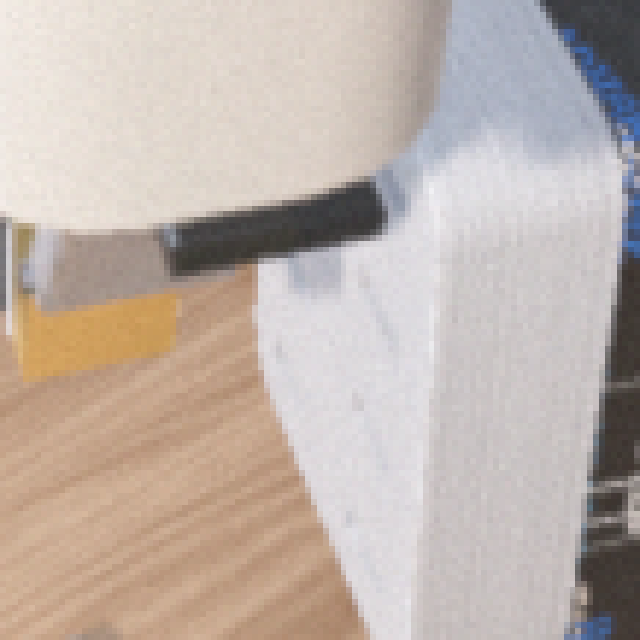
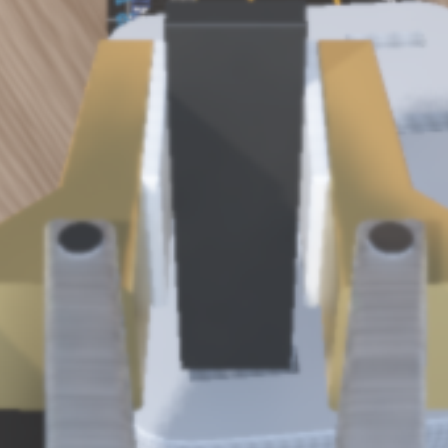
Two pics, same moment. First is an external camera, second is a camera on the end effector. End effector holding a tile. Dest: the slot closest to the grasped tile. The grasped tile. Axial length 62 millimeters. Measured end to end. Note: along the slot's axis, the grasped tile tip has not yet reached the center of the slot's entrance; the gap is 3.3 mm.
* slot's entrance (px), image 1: [387, 178]
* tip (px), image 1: [367, 181]
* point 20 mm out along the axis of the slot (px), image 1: [248, 205]
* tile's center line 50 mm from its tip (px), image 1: [14, 250]
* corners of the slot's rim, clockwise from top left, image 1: [368, 124], [408, 203], [405, 233], [367, 154]
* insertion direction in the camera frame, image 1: [0.97, -0.19, 0.13]
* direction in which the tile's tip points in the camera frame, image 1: [0.97, -0.19, 0.13]
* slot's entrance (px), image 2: [243, 363]
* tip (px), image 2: [235, 357]
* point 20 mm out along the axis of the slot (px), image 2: [243, 273]
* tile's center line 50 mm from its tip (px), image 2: [235, 92]
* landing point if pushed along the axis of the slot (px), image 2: [235, 370]
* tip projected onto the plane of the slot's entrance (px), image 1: [390, 176]
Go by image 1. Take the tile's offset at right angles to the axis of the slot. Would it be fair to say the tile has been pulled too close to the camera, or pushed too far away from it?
pulled
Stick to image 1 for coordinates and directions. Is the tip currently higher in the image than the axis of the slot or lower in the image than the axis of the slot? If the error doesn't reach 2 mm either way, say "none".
none
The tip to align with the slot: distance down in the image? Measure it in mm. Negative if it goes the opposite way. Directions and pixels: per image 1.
0.1
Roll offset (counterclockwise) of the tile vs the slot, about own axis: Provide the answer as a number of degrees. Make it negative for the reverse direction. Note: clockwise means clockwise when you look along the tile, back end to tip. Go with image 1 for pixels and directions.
-5
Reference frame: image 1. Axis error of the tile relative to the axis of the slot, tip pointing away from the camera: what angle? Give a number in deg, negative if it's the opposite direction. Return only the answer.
0
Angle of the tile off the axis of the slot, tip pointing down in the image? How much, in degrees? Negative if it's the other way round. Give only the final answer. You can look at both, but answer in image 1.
0
